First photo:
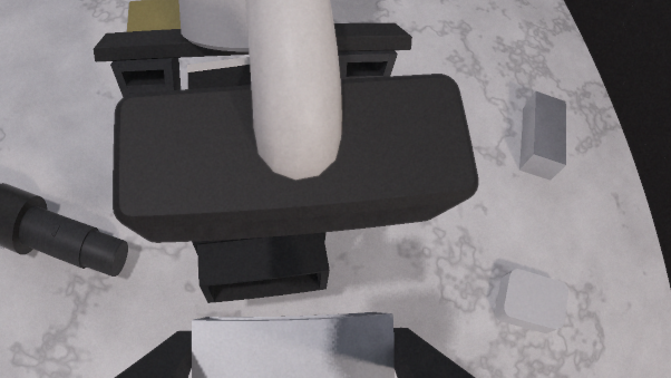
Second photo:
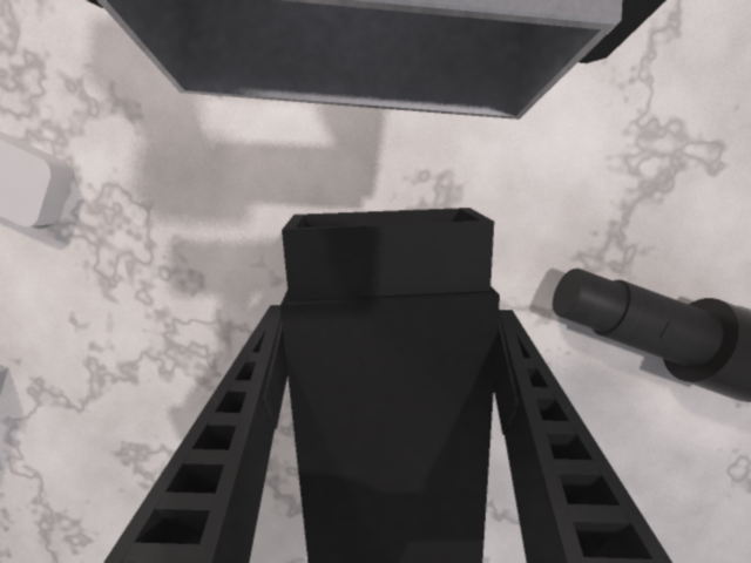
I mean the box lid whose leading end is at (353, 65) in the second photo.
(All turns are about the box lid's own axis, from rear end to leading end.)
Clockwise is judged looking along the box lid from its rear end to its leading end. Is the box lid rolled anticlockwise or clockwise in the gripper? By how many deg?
1 deg clockwise

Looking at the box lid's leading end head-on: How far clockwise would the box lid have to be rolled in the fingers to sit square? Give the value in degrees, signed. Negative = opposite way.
1

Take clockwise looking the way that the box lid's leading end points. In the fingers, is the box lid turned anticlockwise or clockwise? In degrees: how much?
1 deg clockwise
